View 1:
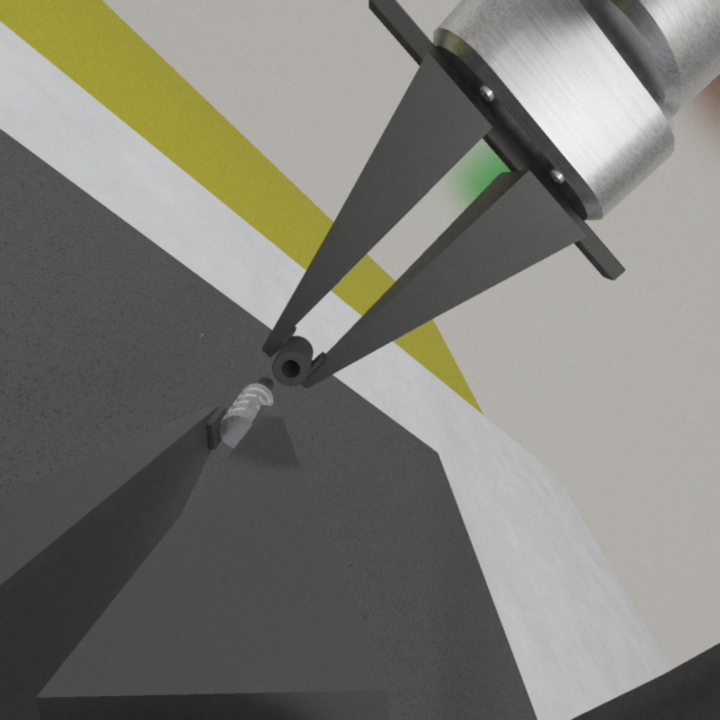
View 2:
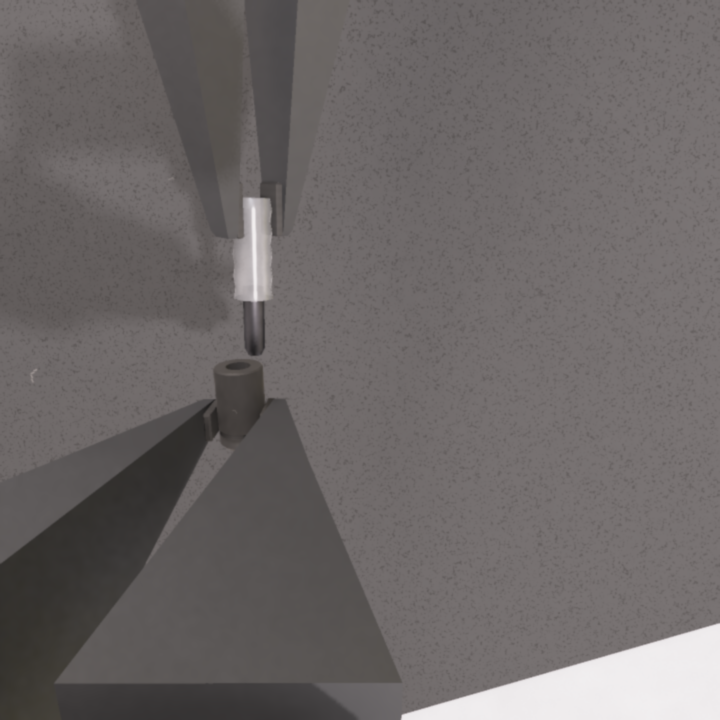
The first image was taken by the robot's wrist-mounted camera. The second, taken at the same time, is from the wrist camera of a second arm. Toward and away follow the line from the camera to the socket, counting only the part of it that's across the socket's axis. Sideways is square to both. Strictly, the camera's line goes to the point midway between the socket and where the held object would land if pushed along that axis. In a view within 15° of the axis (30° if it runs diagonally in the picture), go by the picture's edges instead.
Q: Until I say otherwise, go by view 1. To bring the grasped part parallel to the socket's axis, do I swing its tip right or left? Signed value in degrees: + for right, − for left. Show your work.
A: Tip at x=266, y=383
30 mm back along its center line: x=248, y=413
If it were straight, that would be at x=251, y=415
The difference has a component of 4.2 px left
At about 3.27 px/mm, that's 4.2 / 3.27 = 1.3 mm
Its back end leans asin(1.3 / 30) = 2° that way, so its tip points right
Answer: -2

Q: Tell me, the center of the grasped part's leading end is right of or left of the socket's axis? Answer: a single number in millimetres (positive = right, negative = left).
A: -6.3

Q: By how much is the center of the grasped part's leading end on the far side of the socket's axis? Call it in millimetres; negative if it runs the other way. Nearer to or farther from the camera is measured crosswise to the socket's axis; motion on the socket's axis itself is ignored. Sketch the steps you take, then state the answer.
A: View 1: tip at x=266, y=383, socket at x=290, y=369
View 2: tip at x=255, y=354, socket at x=238, y=365
Let g be the gap along the axis, d the offset away from view 1's camera, and s the offset to the right in view 1
s ≈ -6.3 mm
In view 1 it looks 7.6 mm out along the axis: 0.33 g + 0.94 d + 0.05 s = 7.6
In view 2 it looks 3.1 mm out along the axis: 0.95 g + 0.31 d - 0.04 s = 3.1
Solving: g = 0.3 mm, d = 8.3 mm
Answer: +8.3
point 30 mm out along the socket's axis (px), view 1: x=280, y=399
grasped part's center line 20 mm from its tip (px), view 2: x=253, y=287
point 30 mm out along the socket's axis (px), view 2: x=228, y=257
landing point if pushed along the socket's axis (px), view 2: x=255, y=354
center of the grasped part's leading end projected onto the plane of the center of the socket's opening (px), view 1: x=266, y=382

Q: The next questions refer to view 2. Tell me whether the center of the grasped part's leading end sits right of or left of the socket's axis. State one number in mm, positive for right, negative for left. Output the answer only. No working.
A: +5.1

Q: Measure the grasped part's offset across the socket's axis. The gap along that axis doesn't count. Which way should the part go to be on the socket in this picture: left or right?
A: left
